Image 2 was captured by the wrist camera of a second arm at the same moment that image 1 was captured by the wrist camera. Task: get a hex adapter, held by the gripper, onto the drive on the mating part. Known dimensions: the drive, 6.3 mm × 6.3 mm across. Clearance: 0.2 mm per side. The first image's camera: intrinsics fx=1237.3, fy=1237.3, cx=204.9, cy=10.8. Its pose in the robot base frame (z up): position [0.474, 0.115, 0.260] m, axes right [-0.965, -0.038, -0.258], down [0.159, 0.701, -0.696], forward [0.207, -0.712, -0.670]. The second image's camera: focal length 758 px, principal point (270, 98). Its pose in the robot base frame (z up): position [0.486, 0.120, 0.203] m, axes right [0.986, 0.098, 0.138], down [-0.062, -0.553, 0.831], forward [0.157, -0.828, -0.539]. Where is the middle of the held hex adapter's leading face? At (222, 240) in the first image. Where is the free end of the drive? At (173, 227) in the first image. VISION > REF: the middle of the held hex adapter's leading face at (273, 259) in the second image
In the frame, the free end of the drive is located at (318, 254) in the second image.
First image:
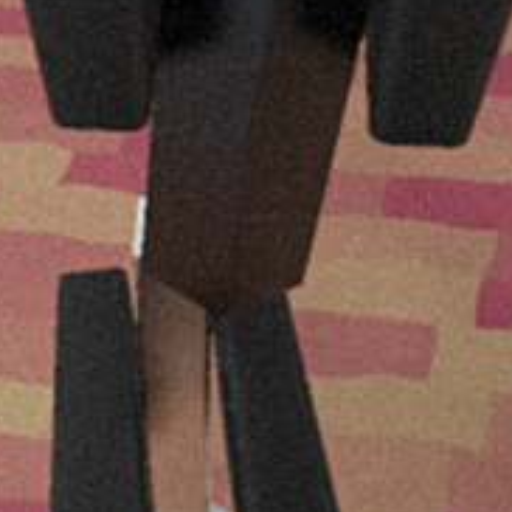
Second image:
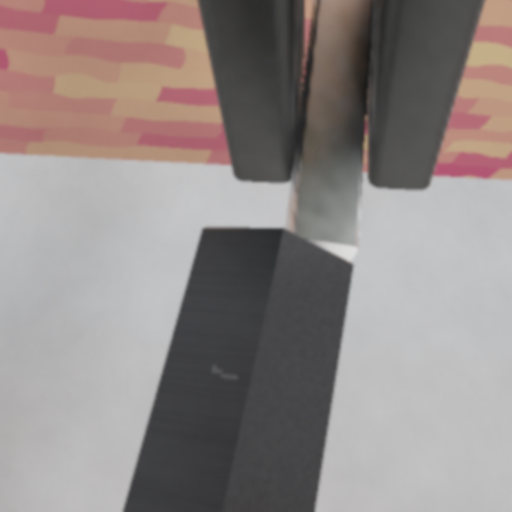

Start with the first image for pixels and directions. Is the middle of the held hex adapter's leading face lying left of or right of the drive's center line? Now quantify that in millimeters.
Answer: right, 4 mm

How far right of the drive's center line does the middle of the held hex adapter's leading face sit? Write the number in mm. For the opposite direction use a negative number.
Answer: 4

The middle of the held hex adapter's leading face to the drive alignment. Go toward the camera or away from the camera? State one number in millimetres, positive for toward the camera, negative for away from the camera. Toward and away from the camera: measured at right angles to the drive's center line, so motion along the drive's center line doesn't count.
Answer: -3

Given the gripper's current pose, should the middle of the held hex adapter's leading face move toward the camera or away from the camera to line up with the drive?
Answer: away

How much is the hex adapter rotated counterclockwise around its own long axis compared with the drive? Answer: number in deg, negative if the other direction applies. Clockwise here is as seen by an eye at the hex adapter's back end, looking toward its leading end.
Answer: 31

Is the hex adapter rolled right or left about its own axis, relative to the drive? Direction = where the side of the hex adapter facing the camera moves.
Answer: right

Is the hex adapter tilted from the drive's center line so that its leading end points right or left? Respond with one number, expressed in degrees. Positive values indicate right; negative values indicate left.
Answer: -5

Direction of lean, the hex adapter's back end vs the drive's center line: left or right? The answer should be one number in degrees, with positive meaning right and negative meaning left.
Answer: 5
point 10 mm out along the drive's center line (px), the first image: (171, 150)
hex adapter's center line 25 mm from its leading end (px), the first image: (257, 22)
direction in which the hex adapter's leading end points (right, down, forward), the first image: [-0.09, 0.72, 0.68]
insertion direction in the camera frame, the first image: [0.00, 0.73, 0.68]
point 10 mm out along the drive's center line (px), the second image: (308, 363)
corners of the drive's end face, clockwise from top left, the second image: (290, 236), (359, 247), (344, 271), (280, 260)
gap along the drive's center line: 2 mm
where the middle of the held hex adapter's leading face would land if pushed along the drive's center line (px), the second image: (276, 235)
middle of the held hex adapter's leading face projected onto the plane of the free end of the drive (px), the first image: (222, 256)
